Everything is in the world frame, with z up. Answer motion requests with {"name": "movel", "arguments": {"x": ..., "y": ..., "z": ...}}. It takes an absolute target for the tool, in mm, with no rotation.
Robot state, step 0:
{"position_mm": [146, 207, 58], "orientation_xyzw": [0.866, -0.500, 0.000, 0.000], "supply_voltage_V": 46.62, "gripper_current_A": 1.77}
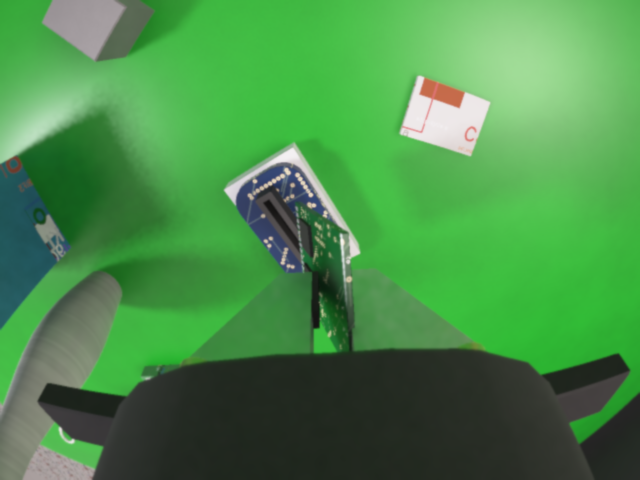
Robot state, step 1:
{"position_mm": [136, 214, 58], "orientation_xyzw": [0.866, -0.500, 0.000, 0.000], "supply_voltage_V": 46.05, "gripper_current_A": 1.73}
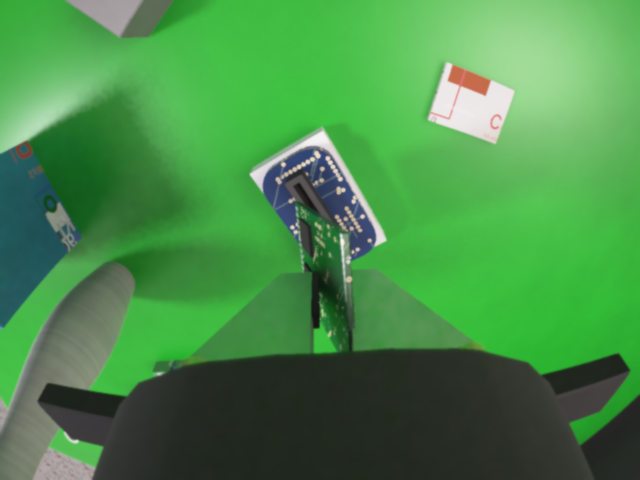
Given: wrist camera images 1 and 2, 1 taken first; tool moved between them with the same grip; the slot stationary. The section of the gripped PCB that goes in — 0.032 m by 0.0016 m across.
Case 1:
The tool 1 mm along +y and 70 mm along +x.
{"name": "movel", "arguments": {"x": 206, "y": 215, "z": 58}}
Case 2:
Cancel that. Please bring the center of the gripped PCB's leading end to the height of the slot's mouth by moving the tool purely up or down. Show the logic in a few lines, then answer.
Now at [136, 214, 58]
Move by [0, 0, -13]
x: 136 + 0 = 136
y: 214 + 0 = 214
z: 58 - 13 = 45
So: {"name": "movel", "arguments": {"x": 136, "y": 214, "z": 45}}
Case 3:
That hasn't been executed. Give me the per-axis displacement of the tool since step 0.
[-10, 7, 0]
